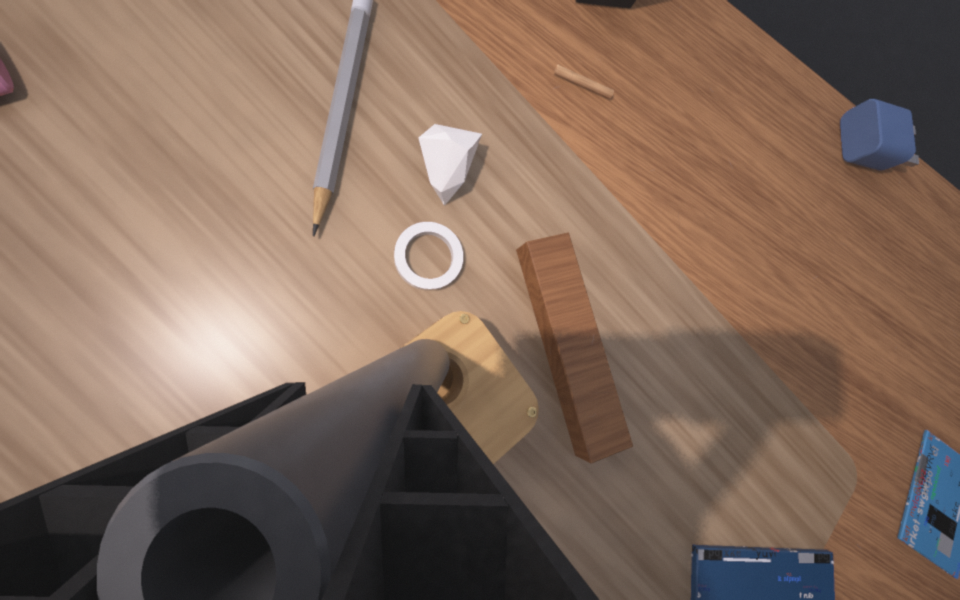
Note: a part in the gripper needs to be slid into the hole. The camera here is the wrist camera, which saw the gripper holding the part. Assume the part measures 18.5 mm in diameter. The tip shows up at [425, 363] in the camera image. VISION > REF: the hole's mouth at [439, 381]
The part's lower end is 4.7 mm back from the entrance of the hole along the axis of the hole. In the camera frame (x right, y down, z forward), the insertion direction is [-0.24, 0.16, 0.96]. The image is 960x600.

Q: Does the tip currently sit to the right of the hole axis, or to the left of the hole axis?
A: left
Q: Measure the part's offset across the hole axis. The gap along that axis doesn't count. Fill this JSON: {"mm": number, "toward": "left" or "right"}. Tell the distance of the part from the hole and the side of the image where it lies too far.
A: {"mm": 6.4, "toward": "left"}
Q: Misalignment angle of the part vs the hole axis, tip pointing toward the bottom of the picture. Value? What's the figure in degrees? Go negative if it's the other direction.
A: -7
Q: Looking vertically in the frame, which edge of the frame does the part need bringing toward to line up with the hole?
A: The bottom edge
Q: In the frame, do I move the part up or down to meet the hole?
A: down
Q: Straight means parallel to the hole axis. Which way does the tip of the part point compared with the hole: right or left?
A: Right
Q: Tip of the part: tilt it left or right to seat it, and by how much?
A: Left by 14°
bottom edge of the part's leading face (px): [424, 387]
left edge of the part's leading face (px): [400, 362]
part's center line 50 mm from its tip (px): [398, 389]
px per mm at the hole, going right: 2.5
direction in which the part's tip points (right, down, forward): [0.01, 0.04, 1.00]
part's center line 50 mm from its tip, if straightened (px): [447, 366]
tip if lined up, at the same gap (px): [441, 381]
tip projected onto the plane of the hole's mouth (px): [423, 362]
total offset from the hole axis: 9.5 mm
